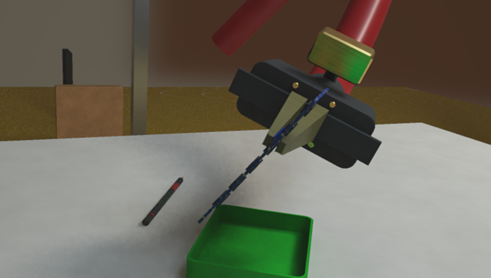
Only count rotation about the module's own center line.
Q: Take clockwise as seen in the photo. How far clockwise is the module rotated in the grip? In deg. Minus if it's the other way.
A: +16

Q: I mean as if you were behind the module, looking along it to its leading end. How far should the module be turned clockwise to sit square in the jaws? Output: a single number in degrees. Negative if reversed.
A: +16

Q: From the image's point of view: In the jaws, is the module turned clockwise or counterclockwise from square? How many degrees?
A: 16 degrees clockwise
